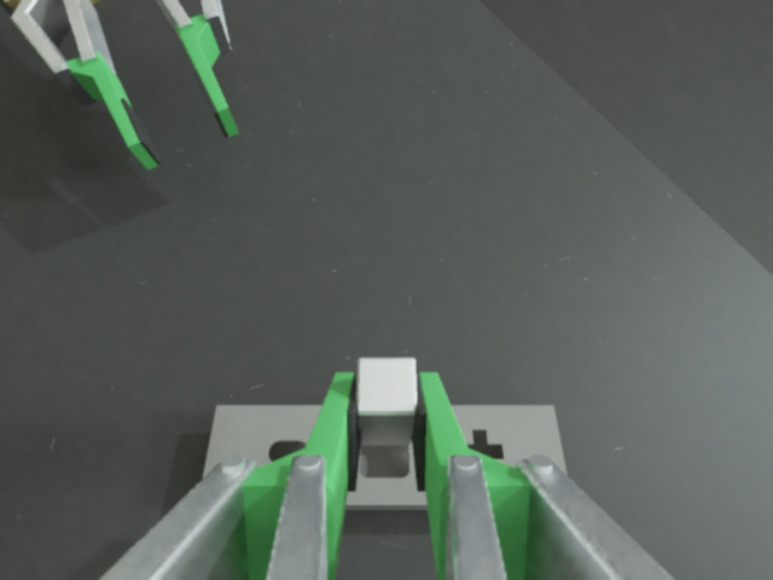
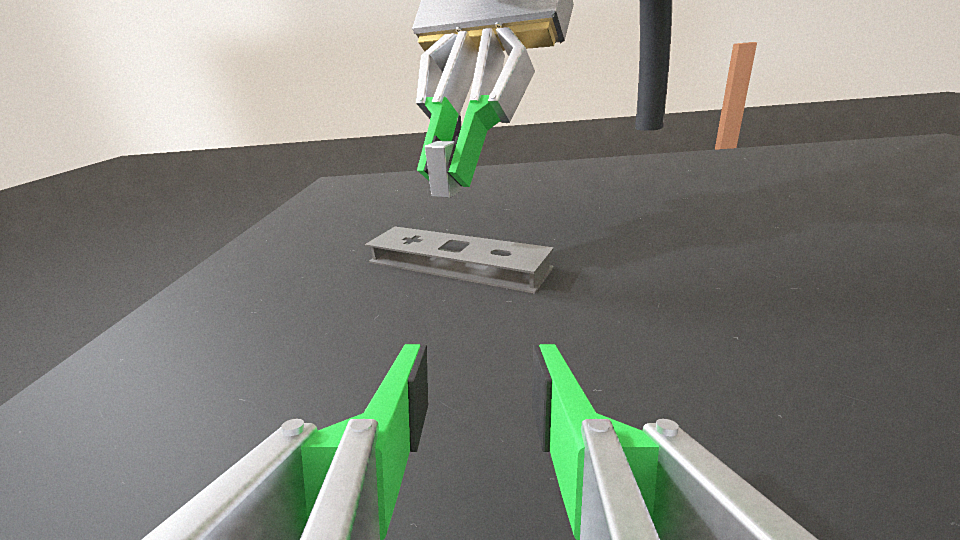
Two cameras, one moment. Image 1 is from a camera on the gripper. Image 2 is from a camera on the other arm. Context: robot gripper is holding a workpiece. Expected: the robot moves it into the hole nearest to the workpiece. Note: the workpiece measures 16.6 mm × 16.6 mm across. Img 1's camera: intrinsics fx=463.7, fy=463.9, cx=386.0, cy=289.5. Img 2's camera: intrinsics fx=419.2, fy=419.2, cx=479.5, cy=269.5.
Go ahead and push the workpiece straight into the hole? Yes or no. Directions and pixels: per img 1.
Yes. It's lined up and straight, so push it straight in.

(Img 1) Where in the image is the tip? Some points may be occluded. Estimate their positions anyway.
[386, 421]

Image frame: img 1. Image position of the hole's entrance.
[384, 451]

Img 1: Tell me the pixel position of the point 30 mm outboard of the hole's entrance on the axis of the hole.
[384, 433]

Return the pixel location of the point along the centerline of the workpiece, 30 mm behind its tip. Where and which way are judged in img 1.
[386, 392]

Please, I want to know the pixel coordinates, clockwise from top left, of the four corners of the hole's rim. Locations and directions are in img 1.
[361, 427], [408, 427], [409, 477], [359, 477]

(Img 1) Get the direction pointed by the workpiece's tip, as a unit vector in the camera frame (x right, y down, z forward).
[0.00, 0.52, 0.85]

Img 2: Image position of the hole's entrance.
[454, 245]

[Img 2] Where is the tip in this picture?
[446, 194]

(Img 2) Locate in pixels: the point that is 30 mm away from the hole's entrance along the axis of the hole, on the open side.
[449, 210]

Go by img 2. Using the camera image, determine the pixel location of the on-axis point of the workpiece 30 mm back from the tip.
[441, 153]

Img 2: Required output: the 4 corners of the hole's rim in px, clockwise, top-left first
[436, 249], [449, 239], [471, 242], [459, 253]

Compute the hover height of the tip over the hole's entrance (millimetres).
42.7 mm

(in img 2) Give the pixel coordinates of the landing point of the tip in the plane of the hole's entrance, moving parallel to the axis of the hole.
[452, 246]

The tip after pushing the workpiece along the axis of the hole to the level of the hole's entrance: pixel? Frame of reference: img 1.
[386, 449]
